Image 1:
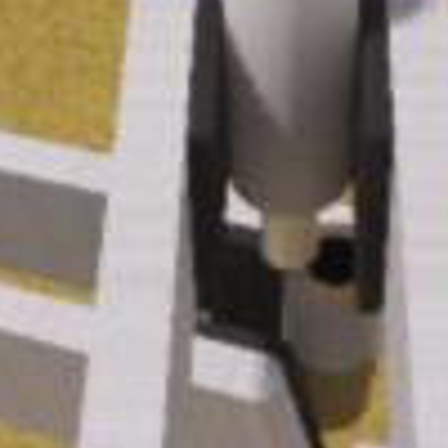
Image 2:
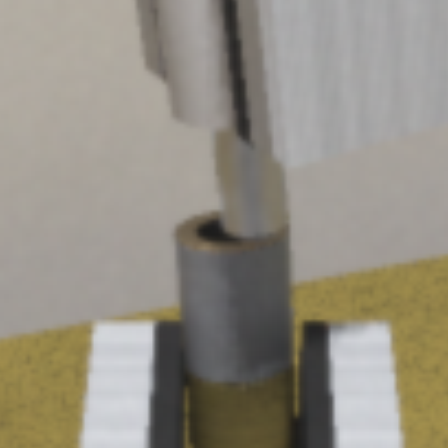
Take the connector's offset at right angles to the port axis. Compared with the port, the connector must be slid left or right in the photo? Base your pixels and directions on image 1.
Right
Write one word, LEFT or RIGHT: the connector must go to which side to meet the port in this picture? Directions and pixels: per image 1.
RIGHT
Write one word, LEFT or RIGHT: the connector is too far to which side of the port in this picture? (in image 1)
LEFT
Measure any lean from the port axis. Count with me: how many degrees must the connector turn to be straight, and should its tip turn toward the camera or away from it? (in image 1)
4 degrees, away from the camera.
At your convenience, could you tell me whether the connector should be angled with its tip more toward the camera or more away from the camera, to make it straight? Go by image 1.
Away
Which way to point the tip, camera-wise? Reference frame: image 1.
Away from the camera.
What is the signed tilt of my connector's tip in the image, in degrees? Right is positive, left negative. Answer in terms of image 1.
2°
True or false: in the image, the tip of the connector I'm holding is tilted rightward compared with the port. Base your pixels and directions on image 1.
True
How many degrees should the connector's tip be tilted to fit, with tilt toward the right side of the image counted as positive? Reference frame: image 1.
-2°
